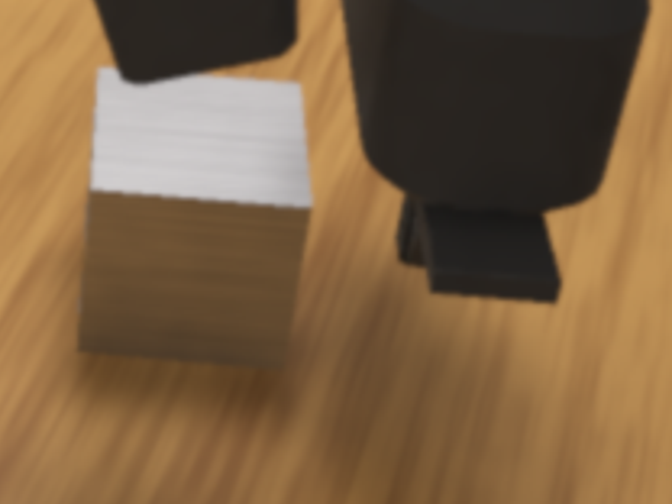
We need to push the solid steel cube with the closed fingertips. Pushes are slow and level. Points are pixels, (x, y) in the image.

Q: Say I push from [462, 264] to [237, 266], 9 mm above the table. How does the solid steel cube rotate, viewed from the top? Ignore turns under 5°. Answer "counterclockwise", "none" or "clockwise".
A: none

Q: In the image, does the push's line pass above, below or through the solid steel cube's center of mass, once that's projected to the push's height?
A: Through it
